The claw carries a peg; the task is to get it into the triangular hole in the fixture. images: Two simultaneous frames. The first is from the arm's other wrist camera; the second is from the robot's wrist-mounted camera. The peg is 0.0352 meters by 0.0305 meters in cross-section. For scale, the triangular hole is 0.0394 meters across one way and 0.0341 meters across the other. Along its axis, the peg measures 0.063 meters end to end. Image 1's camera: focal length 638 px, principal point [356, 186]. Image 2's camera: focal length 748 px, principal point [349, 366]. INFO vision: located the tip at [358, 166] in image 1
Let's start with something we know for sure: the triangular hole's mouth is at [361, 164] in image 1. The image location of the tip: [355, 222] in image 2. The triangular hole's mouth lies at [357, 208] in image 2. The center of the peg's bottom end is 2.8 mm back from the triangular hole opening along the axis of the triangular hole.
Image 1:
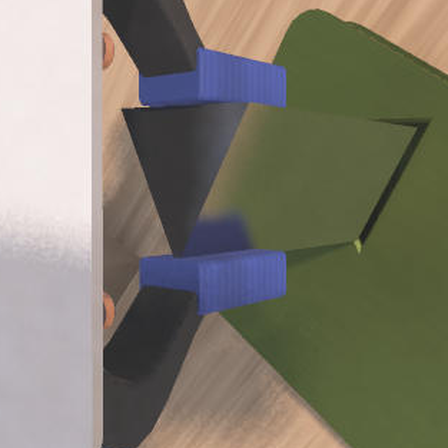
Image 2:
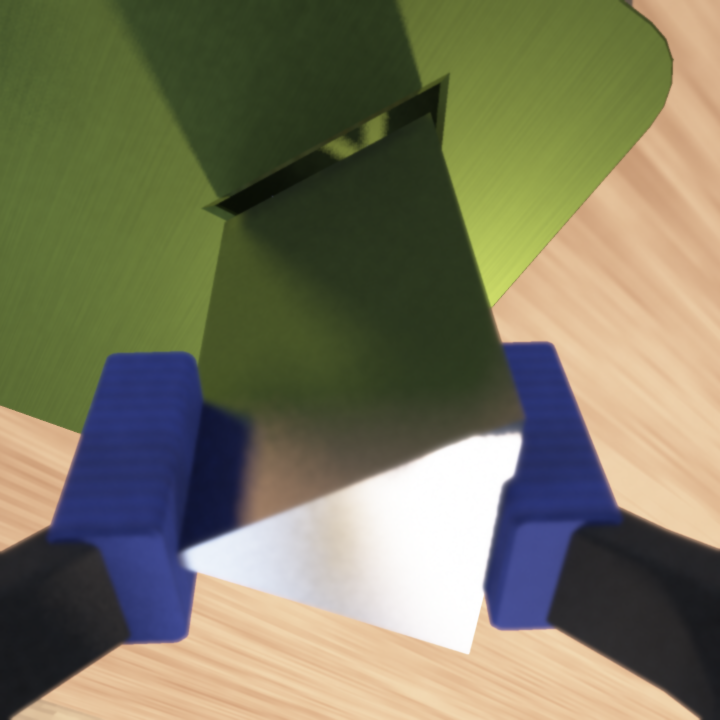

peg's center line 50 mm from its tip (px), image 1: [226, 161]
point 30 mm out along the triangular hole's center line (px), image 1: [293, 161]
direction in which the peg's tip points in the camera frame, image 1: [0.55, -0.01, 0.84]
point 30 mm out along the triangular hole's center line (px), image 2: [368, 321]
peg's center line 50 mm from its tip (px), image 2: [374, 457]
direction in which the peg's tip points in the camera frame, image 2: [-0.04, -0.64, 0.77]
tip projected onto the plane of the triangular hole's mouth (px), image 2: [354, 213]
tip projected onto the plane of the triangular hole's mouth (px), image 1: [364, 166]
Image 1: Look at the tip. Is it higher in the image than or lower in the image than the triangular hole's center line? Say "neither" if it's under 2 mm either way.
neither
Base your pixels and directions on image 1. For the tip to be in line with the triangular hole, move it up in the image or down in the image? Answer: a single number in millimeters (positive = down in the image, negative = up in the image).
-0.5
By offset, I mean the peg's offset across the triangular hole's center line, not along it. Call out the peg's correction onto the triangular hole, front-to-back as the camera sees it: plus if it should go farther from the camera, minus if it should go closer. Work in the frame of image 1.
+0.9 mm
